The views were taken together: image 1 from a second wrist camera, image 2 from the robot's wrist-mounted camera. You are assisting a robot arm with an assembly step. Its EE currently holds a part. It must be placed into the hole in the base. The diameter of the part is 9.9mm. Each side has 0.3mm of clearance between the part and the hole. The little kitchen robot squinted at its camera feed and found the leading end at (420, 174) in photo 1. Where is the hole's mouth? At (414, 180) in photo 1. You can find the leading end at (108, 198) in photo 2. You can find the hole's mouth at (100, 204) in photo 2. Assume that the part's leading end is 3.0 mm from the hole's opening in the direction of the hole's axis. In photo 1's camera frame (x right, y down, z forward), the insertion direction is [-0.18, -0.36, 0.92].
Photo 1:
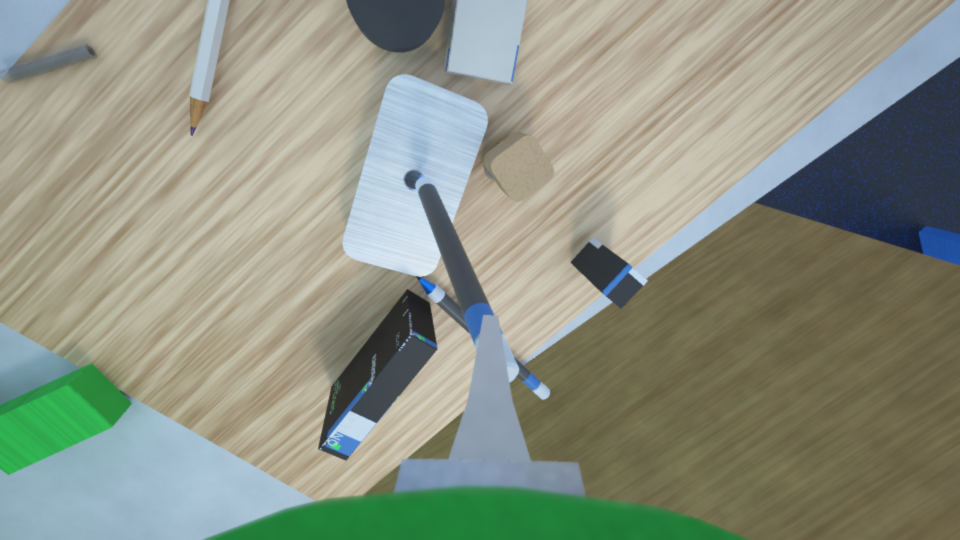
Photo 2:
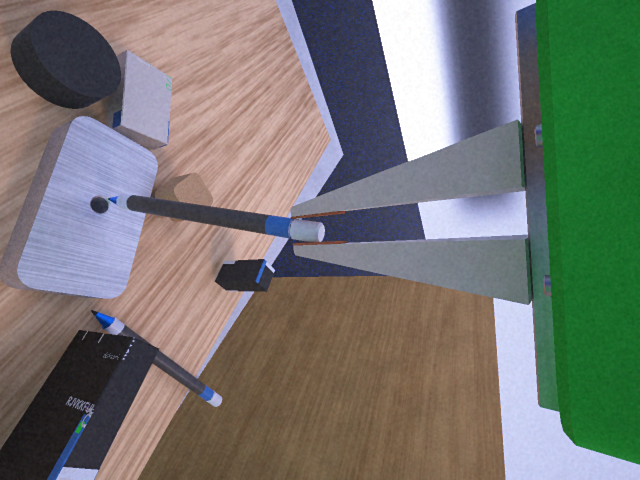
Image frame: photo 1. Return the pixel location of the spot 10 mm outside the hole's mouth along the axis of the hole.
(414, 183)
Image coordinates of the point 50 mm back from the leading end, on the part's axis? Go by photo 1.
(437, 216)
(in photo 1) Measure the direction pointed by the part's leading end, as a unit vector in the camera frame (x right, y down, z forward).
[-0.27, -0.55, 0.79]
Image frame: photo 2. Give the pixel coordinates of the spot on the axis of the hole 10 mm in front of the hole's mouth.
(109, 203)
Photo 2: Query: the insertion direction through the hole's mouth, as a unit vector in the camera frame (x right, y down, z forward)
[-0.87, 0.07, 0.48]
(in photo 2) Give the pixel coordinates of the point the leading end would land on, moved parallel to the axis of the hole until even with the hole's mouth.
(106, 199)
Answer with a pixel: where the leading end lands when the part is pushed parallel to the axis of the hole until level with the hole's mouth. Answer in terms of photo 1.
(419, 173)
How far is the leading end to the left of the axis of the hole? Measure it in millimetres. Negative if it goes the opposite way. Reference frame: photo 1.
-3.5
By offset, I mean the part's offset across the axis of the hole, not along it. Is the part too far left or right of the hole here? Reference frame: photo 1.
right
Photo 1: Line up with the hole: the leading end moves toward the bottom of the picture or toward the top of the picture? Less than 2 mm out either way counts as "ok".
Down
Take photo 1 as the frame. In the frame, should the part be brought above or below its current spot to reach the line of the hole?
Below
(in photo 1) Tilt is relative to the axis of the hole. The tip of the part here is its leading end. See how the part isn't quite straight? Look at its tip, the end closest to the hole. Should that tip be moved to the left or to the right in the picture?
Right
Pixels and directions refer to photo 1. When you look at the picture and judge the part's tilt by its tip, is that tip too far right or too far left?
The tip is too far left.
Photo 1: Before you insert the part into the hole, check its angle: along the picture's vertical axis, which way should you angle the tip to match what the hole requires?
Down
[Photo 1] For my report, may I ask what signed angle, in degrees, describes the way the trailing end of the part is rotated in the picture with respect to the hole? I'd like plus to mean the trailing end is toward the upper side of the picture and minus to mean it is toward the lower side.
-13°
